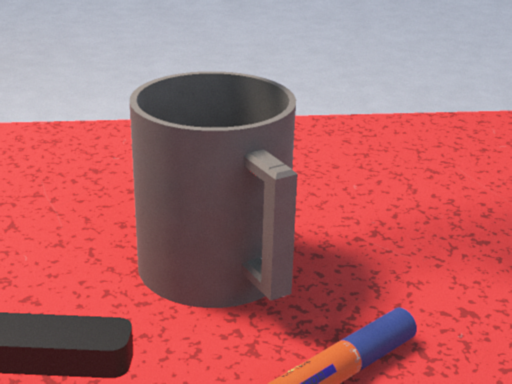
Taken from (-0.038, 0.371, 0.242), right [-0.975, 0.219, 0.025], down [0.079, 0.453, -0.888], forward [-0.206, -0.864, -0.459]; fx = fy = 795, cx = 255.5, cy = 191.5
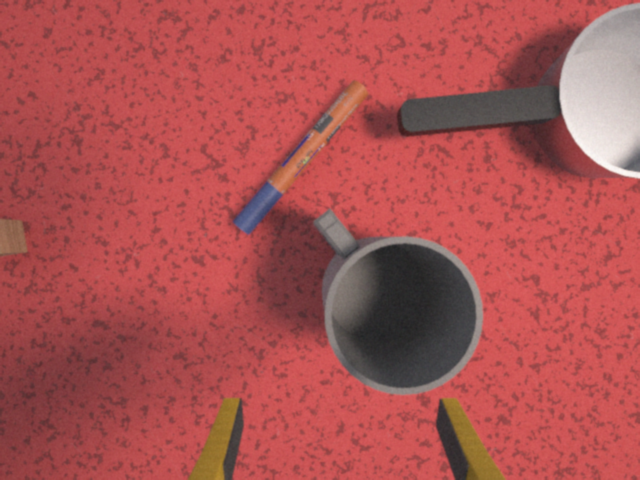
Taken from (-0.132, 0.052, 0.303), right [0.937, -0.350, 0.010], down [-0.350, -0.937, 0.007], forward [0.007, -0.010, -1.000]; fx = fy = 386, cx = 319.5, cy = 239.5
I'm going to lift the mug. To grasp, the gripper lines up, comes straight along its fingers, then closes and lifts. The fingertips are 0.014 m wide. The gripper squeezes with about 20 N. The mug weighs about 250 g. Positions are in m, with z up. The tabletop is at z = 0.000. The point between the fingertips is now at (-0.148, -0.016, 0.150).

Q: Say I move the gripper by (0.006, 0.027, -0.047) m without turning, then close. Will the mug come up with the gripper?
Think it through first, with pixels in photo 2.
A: Open fingertips: (252, 318) and (400, 319)
Their height above the table: 0.103 m
Way in: clear.
Between the pads: nothing. They close 0.002 m short of it.
Answer: No
